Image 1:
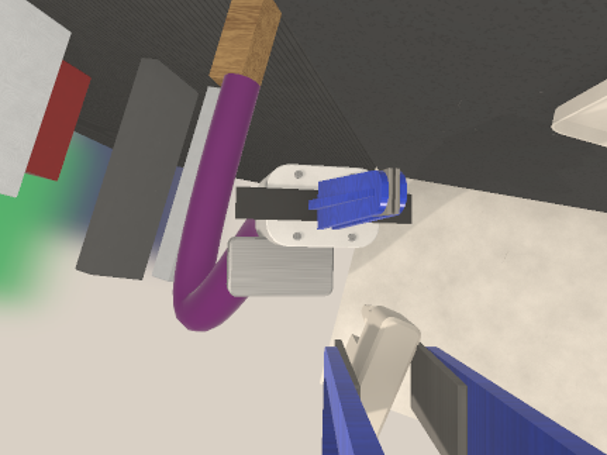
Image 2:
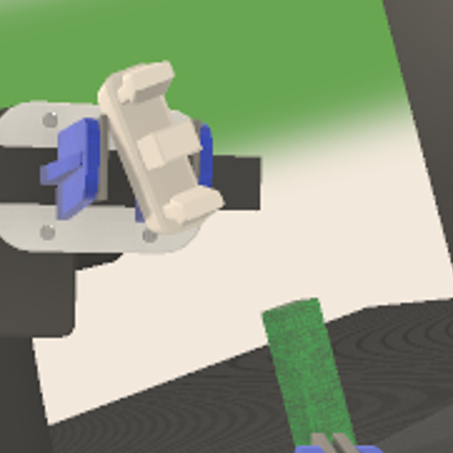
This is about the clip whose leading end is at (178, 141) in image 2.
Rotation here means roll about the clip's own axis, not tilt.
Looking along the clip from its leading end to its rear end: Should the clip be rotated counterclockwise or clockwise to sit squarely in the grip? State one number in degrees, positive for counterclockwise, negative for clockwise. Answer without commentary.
-23
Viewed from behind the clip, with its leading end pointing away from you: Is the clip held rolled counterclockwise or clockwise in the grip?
Clockwise
